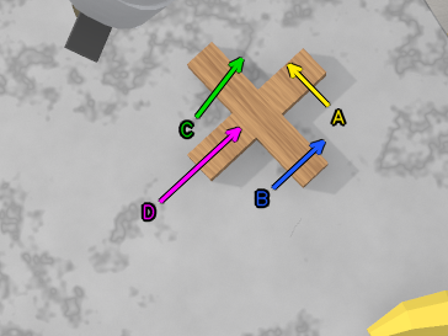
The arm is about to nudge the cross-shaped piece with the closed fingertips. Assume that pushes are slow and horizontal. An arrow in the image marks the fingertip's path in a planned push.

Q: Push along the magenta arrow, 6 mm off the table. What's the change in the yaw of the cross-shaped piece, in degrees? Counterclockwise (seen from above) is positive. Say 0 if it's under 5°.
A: 0
